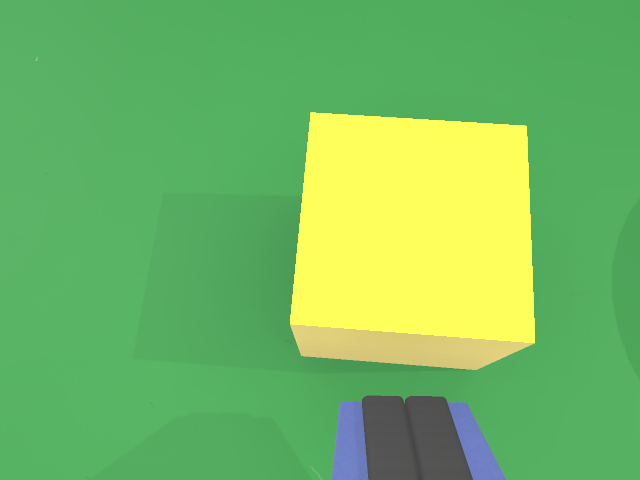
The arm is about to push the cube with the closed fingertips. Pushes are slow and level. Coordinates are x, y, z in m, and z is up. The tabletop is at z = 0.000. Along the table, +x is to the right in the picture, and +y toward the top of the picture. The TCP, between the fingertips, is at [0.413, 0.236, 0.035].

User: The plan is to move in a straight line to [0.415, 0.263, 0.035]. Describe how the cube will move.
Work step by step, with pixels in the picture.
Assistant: The push goes from [401, 454] to [405, 308].
In the picture, it goes mostly up.
The center of mass is at [401, 253]. Projected to the push's height, it's at [408, 235].
The push's line passes through the center of mass.
Pushing up, through the center of mass, slides it with almost no turn.
Answer: It slides along with almost no turn.

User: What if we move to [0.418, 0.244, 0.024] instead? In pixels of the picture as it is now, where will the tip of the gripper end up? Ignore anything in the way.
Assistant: [420, 409]
